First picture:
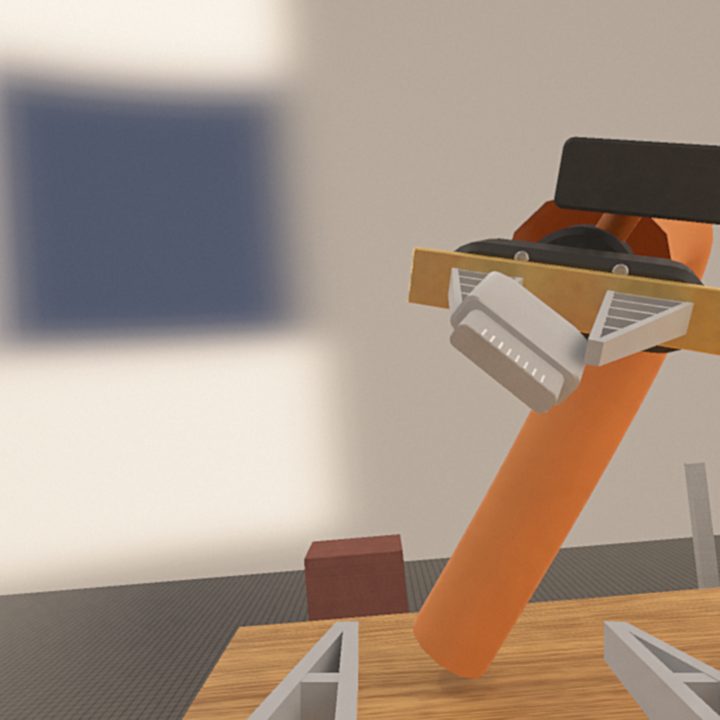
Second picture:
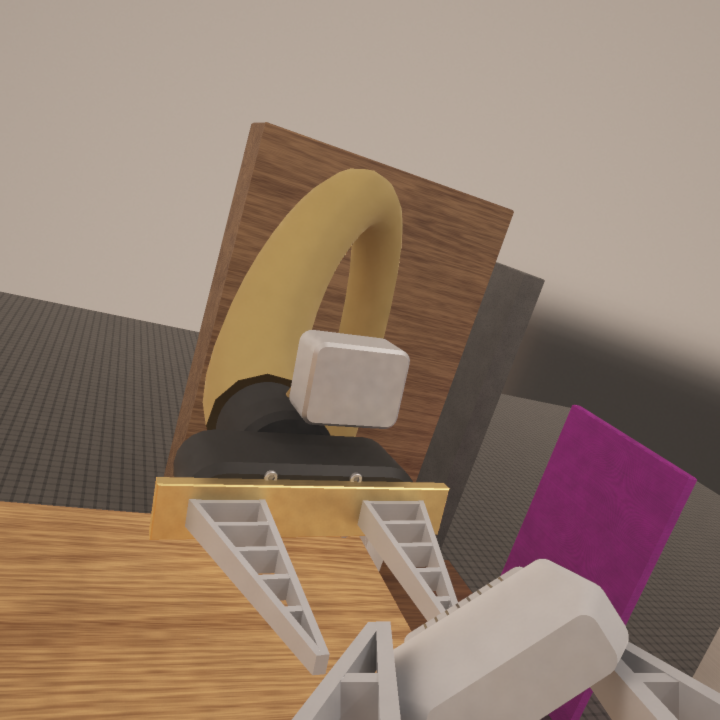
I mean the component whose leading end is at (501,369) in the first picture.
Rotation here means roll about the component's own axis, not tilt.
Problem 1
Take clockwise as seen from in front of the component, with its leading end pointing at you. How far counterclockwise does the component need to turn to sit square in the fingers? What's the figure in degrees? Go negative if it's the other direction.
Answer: 31
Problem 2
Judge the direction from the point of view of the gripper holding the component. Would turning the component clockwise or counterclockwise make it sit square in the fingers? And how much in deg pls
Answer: 31 deg clockwise
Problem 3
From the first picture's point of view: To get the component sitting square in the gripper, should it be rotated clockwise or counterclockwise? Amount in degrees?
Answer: 31 deg counterclockwise
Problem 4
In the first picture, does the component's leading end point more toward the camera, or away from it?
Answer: toward
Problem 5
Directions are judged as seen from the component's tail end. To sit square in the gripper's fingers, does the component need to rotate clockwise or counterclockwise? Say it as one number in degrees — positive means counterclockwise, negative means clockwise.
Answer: -31
